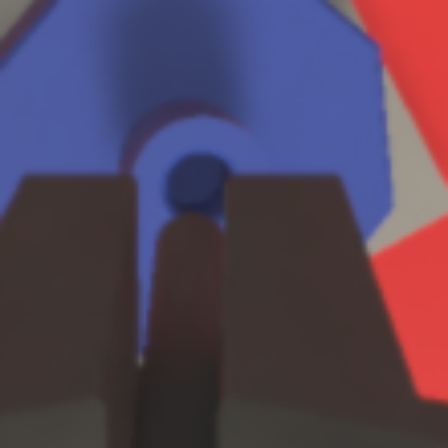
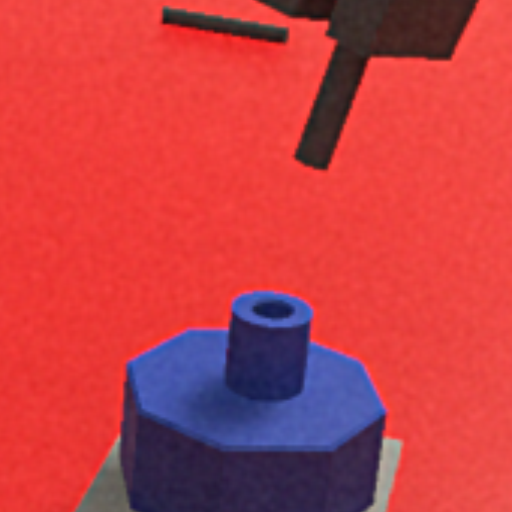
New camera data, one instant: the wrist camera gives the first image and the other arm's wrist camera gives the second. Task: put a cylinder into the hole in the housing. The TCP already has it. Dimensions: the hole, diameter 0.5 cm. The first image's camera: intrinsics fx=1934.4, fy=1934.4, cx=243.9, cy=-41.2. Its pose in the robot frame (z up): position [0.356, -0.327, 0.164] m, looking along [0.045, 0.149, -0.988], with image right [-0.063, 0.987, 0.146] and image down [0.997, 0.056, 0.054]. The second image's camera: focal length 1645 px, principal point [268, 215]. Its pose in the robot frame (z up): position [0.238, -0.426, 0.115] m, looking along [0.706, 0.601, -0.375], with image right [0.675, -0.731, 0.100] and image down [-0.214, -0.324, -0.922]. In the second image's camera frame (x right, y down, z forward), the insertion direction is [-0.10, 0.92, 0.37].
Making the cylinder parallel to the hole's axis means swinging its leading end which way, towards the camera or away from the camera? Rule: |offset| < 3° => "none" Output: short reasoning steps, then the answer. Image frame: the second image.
If it were straight, the cylinder would be seen about 70° from end-on
It's seen about 75° from end-on
Its tail end leans 75 - 70 = 5° away from the camera, so its leading end points towards the camera
=> Away

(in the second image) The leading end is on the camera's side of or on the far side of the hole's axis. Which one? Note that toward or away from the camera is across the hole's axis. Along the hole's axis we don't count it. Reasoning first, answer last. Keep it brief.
The second image: leading end at [310, 162], hole at [272, 308]
The first image: leading end at [191, 246], hole at [201, 187]
Let g be the gap along the axis, d the offset away from the second image's camera, and s the offset to the right in the second image
s ≈ 2.6 mm
In the second image it looks 17.4 mm out along the axis: 0.9 g + 0.43 d = 17.4
In the first image it looks 2.5 mm out along the axis: 0.21 g + 0.98 d = 2.5
Solving: g = 20.2 mm, d = -1.8 mm
=> Camera's side

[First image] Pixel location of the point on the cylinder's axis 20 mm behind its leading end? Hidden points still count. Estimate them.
[181, 402]

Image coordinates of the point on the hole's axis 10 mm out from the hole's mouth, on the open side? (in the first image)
[220, 212]

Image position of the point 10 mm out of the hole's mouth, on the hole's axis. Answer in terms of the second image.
[280, 233]

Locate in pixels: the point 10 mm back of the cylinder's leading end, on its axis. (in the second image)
[340, 84]

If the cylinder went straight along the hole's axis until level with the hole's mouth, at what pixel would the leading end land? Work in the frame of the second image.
[292, 317]

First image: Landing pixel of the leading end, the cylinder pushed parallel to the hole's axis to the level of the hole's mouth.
[157, 190]
